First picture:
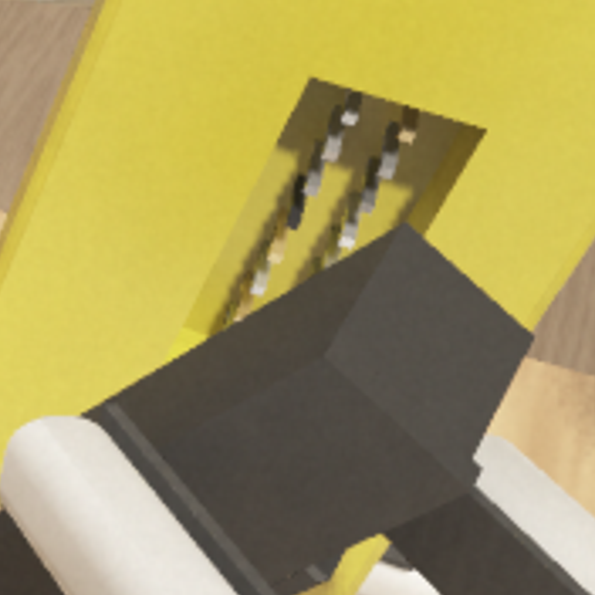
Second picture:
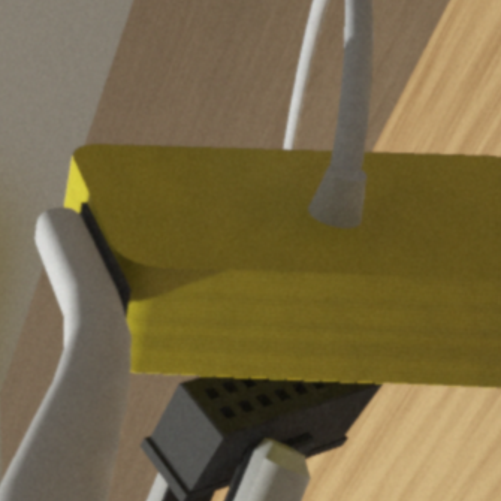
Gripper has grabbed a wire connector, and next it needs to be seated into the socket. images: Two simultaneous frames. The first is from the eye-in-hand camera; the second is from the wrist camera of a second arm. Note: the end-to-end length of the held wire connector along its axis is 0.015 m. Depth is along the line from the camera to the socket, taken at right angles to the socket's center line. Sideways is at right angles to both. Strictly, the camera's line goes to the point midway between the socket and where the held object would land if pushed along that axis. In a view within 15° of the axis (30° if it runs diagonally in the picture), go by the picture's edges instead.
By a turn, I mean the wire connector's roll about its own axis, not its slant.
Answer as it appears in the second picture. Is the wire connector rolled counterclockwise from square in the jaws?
yes
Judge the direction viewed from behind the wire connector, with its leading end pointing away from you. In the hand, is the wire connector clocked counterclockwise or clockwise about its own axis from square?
clockwise
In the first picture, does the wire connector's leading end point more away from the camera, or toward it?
away
